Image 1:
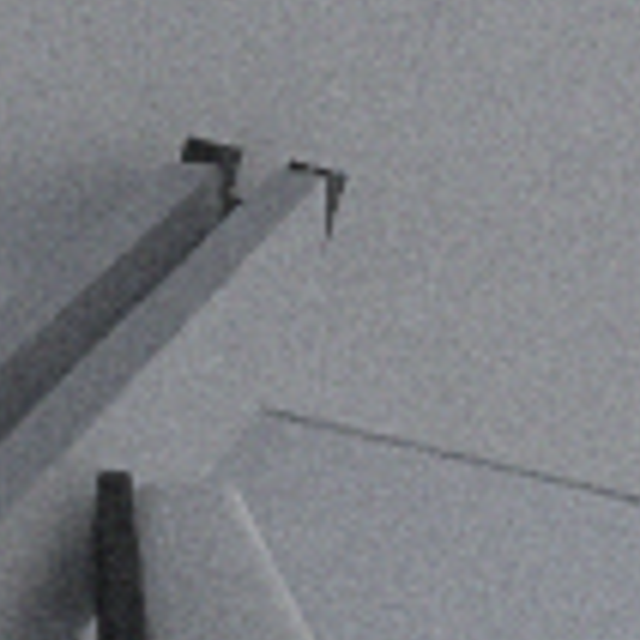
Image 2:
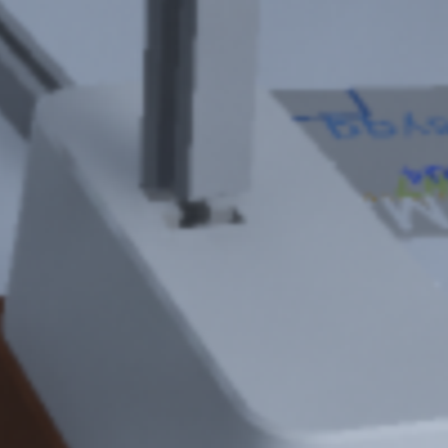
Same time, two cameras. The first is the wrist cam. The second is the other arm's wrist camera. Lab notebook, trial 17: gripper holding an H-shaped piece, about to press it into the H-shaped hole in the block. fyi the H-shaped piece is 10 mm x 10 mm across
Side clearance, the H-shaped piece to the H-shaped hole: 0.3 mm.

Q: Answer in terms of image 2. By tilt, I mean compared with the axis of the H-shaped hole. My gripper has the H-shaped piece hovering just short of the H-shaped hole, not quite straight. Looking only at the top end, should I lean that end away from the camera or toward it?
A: Toward the camera.
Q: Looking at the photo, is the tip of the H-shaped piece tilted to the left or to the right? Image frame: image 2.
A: To the right.
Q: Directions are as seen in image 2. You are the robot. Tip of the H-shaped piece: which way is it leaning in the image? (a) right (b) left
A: a
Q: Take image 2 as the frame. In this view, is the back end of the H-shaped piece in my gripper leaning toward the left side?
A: Yes
